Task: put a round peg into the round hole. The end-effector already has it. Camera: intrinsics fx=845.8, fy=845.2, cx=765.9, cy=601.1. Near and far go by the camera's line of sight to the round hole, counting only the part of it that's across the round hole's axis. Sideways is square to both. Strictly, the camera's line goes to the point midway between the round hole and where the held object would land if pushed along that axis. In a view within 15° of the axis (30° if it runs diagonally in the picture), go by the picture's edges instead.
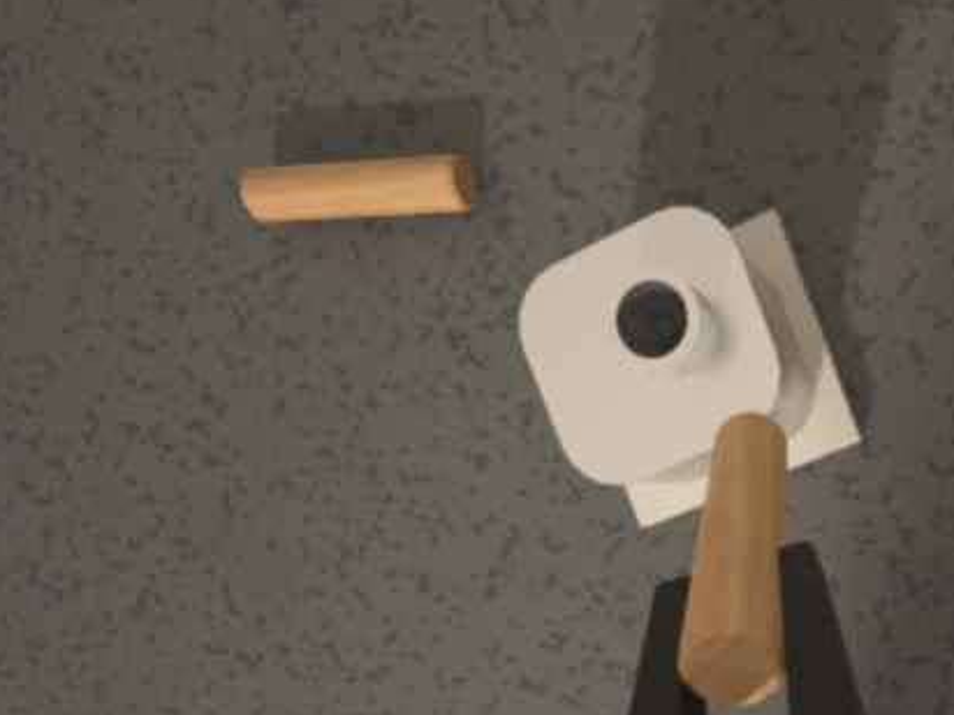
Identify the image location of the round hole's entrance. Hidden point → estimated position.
(651, 319)
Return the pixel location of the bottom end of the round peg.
(751, 444)
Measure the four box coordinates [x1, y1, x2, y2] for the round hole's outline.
[616, 280, 688, 358]
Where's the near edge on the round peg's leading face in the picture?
(780, 451)
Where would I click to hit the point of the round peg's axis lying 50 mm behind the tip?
(736, 619)
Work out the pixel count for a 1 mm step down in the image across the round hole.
5.9
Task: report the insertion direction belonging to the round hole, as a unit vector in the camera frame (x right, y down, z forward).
[0.21, -0.14, 0.97]
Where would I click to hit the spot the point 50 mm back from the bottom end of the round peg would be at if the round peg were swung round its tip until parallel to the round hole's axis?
(648, 426)
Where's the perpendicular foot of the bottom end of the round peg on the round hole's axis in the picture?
(643, 315)
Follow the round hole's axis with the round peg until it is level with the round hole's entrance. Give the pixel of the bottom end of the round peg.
(756, 445)
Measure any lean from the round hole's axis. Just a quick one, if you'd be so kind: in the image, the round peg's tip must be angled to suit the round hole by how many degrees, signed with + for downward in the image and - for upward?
+21°
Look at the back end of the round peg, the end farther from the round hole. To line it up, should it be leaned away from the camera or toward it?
Away
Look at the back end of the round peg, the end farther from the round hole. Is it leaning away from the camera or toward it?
Toward it
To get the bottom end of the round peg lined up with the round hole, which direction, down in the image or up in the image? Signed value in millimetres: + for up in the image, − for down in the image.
13.4
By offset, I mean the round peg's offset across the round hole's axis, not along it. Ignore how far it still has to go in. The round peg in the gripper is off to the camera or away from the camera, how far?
To the camera, 25.3 mm.
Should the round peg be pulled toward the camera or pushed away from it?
pushed
